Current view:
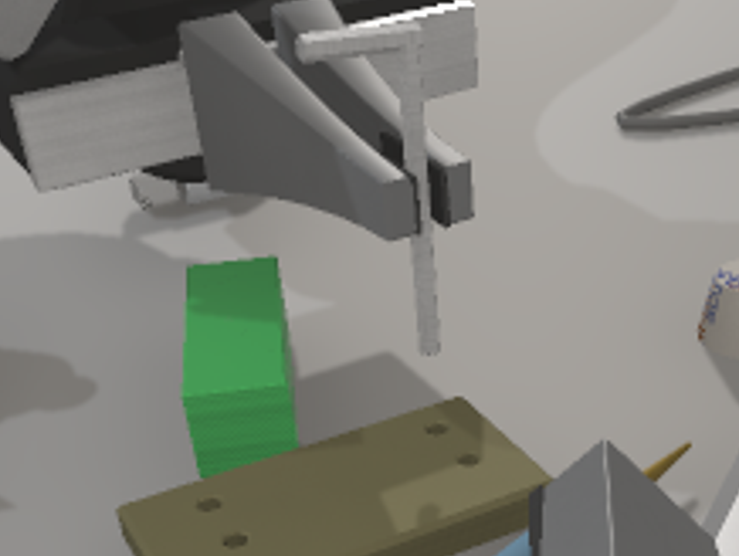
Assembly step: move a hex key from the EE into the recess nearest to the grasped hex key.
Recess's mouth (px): [437, 427]
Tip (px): [430, 352]
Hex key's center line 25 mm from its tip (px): [421, 239]
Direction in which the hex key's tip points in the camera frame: [0.04, 0.87, 0.49]
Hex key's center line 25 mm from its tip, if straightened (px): [420, 246]
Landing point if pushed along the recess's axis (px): [436, 422]
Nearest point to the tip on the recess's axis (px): [430, 357]

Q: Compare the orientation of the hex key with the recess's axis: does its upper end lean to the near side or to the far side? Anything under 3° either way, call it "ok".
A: Far side

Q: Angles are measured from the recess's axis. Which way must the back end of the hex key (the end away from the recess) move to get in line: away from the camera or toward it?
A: Toward it

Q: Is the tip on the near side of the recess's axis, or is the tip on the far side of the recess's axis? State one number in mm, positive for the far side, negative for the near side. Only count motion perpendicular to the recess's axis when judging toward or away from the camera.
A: 2

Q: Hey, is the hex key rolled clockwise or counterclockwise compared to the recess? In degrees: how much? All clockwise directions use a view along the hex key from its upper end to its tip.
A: Unclear from this view: somewhere between 50° clockwise and 16° counterclockwise. A closer look or another angle would help.
